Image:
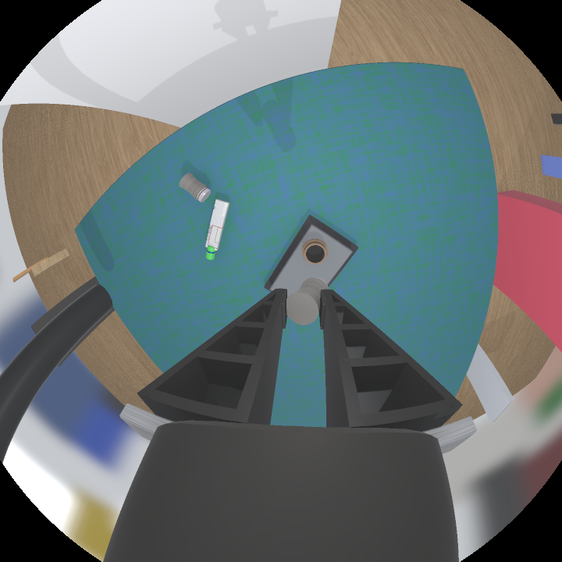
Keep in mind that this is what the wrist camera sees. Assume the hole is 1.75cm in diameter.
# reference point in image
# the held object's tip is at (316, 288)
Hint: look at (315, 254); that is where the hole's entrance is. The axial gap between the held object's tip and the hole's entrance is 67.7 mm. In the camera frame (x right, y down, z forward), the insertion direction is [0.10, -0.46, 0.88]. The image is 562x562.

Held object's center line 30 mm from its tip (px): (301, 308)
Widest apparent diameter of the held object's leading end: 23 px
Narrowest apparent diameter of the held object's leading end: 21 px
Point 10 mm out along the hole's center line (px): (315, 257)
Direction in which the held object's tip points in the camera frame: [0.41, -0.30, 0.86]
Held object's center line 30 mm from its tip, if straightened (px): (319, 317)
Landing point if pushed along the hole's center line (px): (313, 252)
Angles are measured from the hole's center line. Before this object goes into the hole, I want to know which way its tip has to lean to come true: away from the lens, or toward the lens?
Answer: Toward the lens
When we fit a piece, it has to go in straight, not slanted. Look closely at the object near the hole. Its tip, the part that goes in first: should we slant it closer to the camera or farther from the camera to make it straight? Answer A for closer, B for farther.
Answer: A
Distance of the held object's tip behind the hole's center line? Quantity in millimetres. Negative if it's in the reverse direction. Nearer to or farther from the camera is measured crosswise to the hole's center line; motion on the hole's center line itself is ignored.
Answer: -1.5
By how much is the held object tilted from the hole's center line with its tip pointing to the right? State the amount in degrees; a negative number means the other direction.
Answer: +16
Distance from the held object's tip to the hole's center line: 2.4 mm
